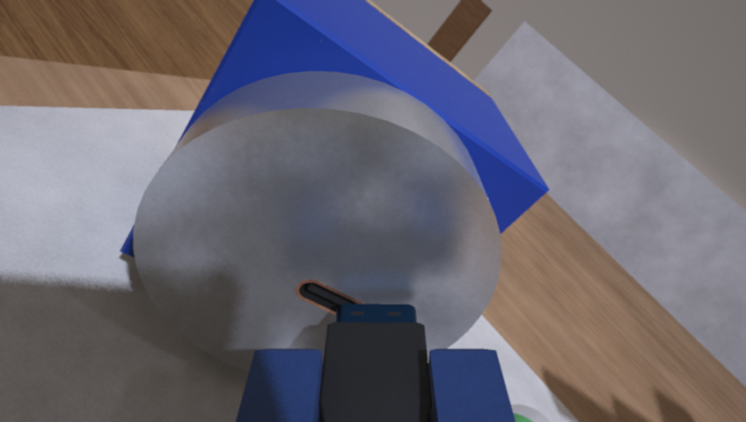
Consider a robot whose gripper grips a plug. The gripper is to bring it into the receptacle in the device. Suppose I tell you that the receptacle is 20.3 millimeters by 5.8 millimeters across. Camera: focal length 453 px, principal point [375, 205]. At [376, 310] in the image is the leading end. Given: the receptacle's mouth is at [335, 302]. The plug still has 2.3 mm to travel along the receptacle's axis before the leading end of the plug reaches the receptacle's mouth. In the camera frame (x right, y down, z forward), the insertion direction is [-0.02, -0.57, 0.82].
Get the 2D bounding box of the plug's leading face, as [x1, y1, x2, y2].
[336, 303, 415, 317]

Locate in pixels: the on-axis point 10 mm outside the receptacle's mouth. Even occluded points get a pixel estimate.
[333, 334]

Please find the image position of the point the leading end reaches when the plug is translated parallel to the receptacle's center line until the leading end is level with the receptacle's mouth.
[375, 303]

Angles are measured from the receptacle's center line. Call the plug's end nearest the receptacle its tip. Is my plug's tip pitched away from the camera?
No.

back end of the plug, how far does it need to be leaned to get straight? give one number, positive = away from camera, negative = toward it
-2°

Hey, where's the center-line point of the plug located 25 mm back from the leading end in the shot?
[375, 406]

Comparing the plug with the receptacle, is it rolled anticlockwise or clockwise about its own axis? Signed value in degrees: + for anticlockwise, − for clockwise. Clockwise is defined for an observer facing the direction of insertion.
36

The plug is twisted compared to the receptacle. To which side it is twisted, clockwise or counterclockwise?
Counterclockwise

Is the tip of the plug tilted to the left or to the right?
The tip is tilted to the right.

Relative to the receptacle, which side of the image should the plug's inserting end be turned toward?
Left

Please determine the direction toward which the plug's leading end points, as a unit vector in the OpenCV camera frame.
[0.01, -0.60, 0.80]

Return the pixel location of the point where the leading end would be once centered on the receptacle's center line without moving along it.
[335, 309]

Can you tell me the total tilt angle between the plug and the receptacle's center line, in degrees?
3 degrees
